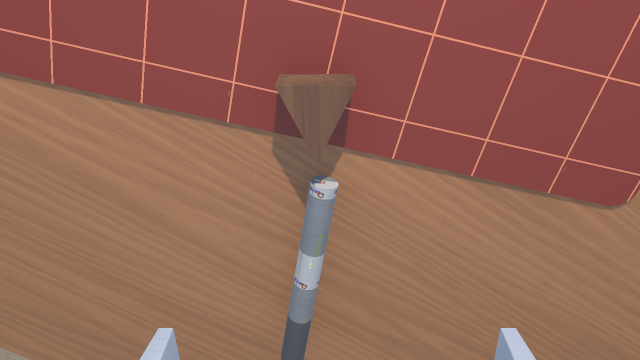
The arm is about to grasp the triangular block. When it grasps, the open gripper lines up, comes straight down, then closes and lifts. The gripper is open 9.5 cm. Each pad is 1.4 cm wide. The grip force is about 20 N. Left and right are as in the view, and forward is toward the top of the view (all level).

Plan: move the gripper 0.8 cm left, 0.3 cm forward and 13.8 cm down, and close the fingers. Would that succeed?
Yes

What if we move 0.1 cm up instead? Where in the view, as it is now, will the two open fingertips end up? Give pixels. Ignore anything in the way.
(175, 349) and (498, 349)
